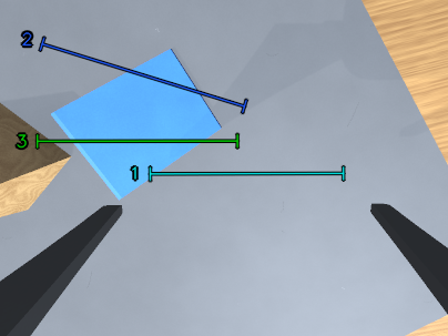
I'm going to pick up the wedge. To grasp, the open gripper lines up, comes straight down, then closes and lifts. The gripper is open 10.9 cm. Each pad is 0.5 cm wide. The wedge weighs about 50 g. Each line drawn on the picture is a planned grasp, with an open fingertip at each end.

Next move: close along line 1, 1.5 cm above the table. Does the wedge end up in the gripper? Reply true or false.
false
